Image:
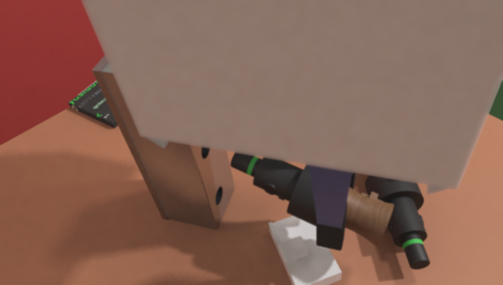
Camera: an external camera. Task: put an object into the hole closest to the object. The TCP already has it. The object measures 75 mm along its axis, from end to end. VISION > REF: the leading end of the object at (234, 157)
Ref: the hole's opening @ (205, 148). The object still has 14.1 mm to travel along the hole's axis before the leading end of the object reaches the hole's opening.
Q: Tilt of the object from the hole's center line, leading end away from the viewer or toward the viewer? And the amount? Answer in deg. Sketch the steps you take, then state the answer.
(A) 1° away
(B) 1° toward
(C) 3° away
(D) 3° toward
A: If it were straight, the object would be seen about 72° from end-on
It's seen about 75° from end-on
Its tail end leans 75 - 72 = 3° away from the viewer, so its leading end points toward the viewer
Answer: D
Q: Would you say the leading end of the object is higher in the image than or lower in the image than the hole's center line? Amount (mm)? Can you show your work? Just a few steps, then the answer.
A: Leading end at (234, 157), hole at (205, 148)
Gap along the axis ≈ 14.1 mm
Pushed straight in, it lands at (208, 153)
Its miss has a component of 4.4 px toward the bottom of the picture
Scale that way ≈ 2.05 px/mm
Offset = 4.4 / 2.05 = 2.1 mm
Answer: Lower, 2.1 mm
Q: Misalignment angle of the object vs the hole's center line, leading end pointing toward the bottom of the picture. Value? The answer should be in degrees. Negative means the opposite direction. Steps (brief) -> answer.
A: Leading end at (234, 157)
50 mm back along its center line: (331, 201)
If it were straight, that would be at (338, 175)
The difference has a component of 26.6 px toward the bottom of the picture
At about 2.22 px/mm, that's 26.6 / 2.22 = 12.0 mm
Its tail end leans asin(12.0 / 50) = 14° that way, so its leading end points toward the top of the picture
Answer: -14
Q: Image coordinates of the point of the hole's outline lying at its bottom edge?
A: (204, 158)
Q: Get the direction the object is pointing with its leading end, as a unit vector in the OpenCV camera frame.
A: [-0.89, -0.39, 0.24]
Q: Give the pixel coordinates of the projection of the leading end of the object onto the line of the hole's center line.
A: (233, 152)
